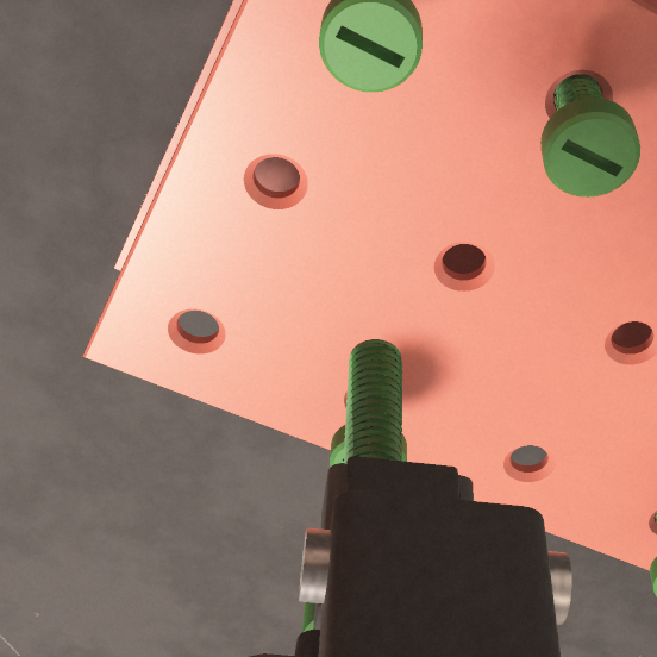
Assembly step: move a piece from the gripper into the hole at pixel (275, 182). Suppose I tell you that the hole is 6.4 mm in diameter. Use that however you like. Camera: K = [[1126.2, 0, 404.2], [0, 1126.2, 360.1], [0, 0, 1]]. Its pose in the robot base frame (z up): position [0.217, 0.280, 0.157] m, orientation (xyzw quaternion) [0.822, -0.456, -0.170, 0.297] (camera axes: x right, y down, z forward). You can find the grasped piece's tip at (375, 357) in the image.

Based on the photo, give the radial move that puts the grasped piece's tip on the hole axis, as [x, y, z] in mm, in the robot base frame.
[-6.4, 12.9, 0.0]
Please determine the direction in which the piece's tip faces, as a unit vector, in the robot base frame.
[0.02, 0.02, -1.00]
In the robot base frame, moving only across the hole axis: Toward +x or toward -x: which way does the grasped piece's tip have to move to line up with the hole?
-x
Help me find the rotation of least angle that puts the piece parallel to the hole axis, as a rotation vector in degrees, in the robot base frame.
[-1, 1, 0]
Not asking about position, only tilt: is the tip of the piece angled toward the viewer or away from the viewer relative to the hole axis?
Toward
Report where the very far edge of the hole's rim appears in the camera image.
(274, 202)
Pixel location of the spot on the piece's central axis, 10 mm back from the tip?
(373, 421)
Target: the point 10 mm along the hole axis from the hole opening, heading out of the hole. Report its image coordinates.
(268, 223)
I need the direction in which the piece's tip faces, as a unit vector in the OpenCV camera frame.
[0.00, -0.67, 0.75]
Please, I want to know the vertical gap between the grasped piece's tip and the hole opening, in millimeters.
34.9 mm
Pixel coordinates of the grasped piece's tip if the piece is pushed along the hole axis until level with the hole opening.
(383, 191)
